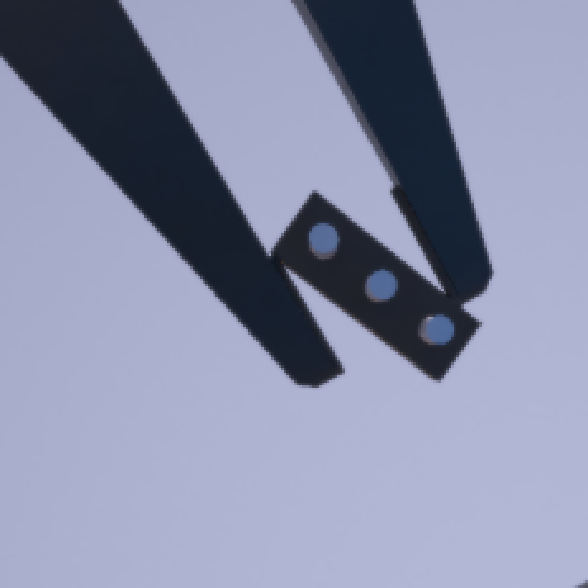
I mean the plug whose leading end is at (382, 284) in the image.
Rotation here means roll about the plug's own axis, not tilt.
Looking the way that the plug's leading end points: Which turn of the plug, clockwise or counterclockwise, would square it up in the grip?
counterclockwise

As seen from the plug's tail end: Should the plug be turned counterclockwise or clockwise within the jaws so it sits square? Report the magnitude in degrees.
counterclockwise, 23.7°

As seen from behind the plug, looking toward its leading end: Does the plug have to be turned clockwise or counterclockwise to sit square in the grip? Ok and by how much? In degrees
counterclockwise, 23.7°
